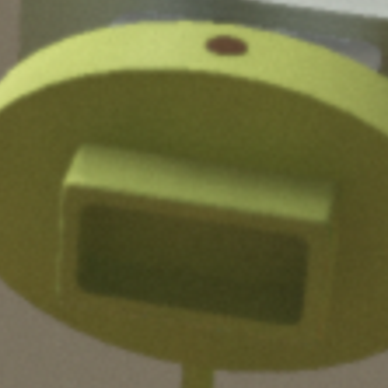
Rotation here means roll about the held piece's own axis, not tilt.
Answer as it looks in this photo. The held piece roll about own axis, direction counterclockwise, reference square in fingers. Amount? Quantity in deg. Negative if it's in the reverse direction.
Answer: -19
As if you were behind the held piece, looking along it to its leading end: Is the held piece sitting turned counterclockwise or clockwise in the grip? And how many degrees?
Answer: Counterclockwise, 19 degrees
